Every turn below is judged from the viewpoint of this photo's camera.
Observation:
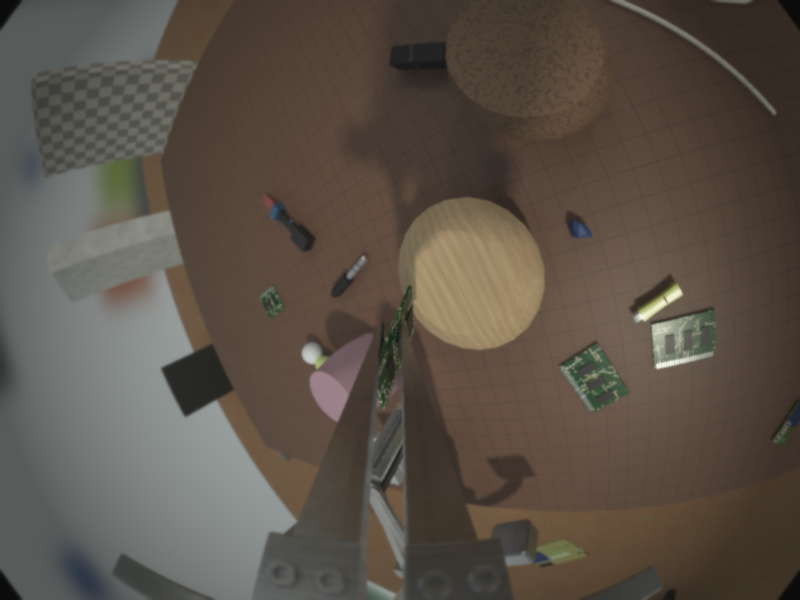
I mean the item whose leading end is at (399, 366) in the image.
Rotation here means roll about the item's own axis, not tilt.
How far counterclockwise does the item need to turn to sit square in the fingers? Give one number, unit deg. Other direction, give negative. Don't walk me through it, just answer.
18.4
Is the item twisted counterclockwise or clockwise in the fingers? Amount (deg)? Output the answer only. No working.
18.4° clockwise
